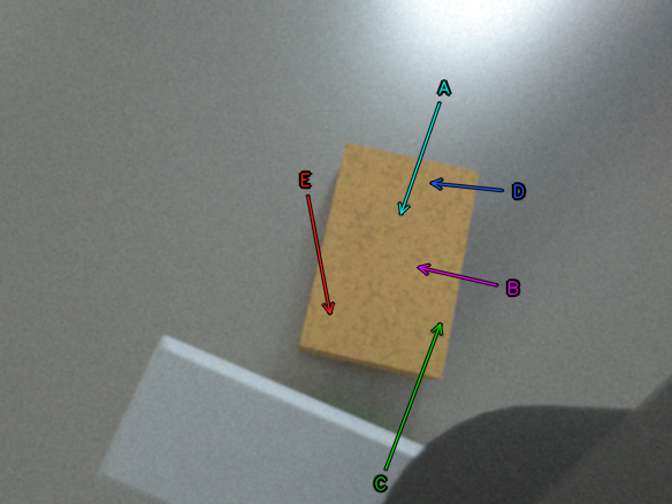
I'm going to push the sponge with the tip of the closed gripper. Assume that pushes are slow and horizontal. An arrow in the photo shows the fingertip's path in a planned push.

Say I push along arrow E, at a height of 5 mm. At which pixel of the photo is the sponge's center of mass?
[386, 262]

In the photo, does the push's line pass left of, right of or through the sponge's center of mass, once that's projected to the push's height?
Left of it

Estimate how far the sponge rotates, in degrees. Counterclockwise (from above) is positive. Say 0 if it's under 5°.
12
